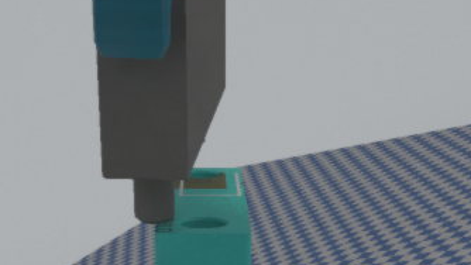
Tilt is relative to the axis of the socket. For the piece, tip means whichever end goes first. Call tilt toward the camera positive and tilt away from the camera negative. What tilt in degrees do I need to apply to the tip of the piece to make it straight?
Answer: +7°
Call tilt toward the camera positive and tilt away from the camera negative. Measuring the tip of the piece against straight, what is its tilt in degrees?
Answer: -7°
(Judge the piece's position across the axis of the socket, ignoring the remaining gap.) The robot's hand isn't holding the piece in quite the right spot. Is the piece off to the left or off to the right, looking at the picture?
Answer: It's off to the left.
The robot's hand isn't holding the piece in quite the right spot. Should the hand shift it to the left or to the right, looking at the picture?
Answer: It should shift it to the right.
